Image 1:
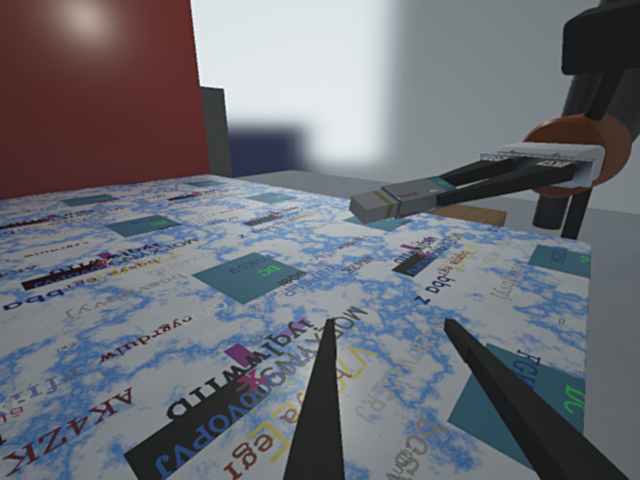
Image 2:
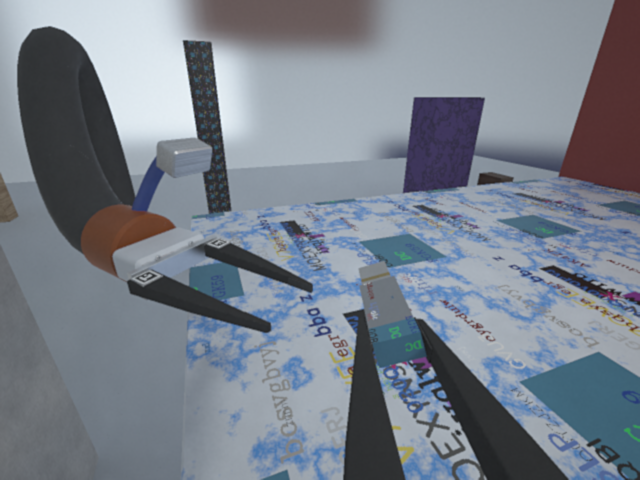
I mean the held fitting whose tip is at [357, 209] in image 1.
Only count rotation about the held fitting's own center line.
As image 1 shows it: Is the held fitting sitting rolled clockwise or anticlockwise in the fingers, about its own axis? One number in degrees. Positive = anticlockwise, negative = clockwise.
-18.2
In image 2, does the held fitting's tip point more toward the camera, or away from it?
Away
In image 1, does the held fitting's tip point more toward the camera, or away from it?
Toward
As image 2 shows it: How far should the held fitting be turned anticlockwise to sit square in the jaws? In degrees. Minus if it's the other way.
-18.2
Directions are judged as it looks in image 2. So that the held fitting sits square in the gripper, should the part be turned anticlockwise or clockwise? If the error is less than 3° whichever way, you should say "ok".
Clockwise
